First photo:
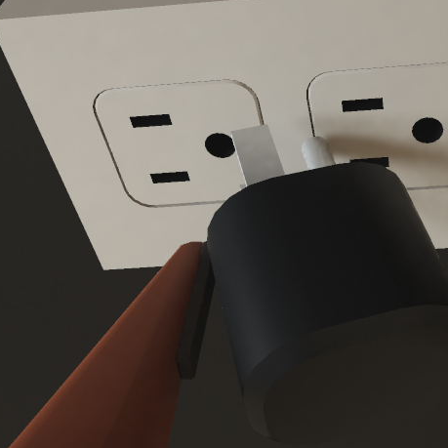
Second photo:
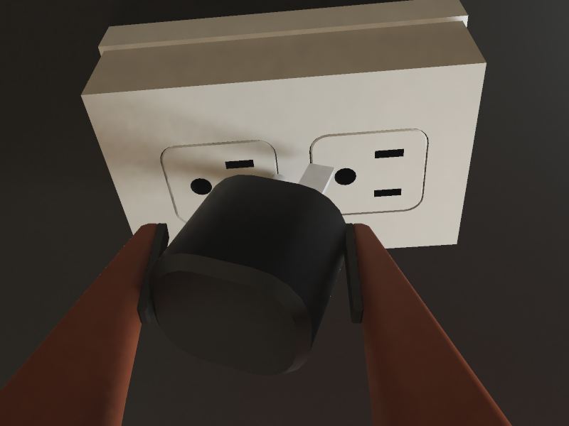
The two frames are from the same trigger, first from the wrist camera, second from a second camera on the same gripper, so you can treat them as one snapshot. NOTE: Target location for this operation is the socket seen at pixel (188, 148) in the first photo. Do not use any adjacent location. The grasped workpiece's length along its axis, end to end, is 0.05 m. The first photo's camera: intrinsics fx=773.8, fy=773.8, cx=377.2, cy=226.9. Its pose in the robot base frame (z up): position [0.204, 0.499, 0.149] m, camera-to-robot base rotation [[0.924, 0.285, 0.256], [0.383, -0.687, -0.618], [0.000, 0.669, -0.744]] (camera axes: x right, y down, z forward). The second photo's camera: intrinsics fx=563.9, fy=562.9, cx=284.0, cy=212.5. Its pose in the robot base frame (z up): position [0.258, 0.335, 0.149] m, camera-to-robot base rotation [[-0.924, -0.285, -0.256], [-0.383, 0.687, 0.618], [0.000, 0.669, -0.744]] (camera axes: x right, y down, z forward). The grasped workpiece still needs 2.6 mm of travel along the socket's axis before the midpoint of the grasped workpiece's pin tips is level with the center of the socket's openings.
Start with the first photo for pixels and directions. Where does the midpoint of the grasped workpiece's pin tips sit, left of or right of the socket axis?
Right
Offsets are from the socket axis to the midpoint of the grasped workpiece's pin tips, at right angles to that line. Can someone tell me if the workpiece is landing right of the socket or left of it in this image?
It's landing right of it.
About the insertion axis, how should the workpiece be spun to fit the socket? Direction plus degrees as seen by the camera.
CCW 5°
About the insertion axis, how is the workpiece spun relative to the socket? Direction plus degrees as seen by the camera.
CW 5°
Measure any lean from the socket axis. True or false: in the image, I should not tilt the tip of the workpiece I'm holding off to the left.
True
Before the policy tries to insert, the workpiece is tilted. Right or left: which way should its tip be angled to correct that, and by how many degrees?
Right, 19 degrees
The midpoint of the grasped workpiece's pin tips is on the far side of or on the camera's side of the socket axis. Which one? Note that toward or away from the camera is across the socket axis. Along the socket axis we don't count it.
Camera's side
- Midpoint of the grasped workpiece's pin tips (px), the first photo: (281, 151)
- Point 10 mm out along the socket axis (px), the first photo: (177, 182)
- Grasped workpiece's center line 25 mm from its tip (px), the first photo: (318, 254)
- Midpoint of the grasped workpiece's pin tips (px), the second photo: (301, 184)
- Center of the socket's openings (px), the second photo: (368, 175)
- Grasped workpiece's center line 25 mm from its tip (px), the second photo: (268, 243)
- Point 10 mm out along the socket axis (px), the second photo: (372, 200)
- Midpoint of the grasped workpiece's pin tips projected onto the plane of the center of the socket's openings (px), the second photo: (301, 178)
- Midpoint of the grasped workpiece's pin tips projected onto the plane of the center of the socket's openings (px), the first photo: (282, 142)
